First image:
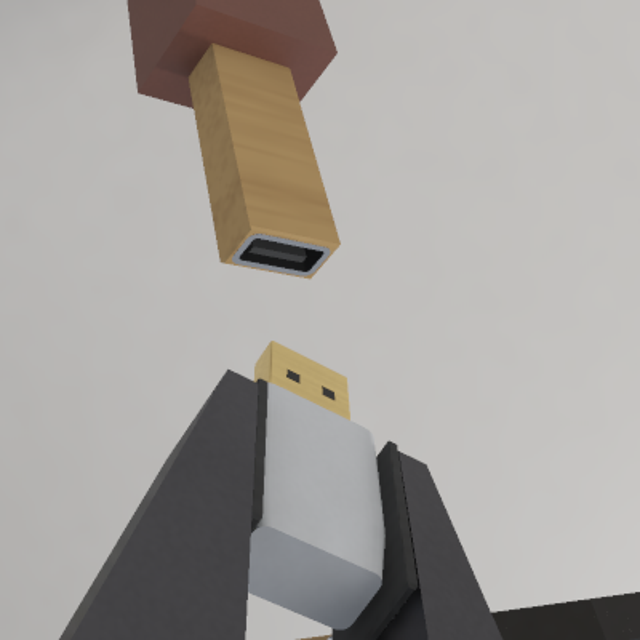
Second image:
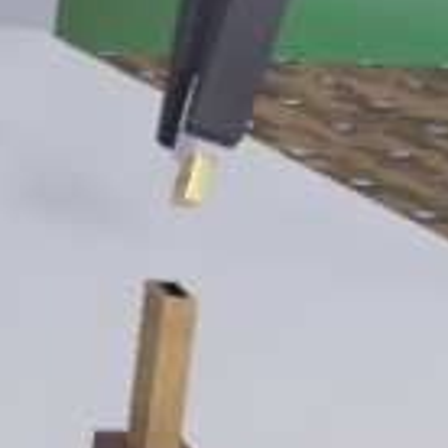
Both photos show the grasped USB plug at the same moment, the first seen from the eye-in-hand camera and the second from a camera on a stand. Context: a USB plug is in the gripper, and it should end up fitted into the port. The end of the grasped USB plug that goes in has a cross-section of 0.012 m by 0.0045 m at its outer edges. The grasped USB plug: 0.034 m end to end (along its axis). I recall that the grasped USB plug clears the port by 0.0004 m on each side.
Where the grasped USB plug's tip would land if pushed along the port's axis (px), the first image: [273, 245]
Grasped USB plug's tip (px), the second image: [185, 204]
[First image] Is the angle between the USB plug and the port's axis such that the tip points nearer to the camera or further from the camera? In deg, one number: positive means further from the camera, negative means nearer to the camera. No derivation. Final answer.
+26
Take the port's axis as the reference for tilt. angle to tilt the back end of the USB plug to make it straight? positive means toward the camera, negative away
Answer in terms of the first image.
-26°
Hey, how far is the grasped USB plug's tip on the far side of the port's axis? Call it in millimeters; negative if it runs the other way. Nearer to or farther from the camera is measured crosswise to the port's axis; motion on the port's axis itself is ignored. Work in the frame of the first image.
-3.1
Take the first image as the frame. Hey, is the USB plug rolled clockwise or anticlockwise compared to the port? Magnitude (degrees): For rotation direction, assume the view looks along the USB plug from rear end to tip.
2° clockwise
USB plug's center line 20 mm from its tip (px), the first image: [302, 478]
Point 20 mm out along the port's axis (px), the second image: [181, 211]
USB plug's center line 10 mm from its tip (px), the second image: [194, 166]
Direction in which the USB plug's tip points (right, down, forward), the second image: [-0.26, 0.88, -0.39]
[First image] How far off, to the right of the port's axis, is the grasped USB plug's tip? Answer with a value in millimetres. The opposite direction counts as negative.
-1.0
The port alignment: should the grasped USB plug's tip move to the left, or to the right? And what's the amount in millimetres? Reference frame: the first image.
1.0 mm right
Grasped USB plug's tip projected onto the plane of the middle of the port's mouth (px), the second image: [175, 286]
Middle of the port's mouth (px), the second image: [171, 289]
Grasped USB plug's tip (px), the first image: [301, 370]
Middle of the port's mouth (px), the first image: [282, 255]
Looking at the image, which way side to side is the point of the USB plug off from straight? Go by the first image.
Right
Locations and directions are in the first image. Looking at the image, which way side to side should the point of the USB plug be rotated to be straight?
Left
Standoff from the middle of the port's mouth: 21.1 mm
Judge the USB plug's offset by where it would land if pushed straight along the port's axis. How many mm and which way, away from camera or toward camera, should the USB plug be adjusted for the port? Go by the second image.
3.1 mm toward the camera.
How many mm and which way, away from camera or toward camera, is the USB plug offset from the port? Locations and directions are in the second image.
3.1 mm away from the camera.
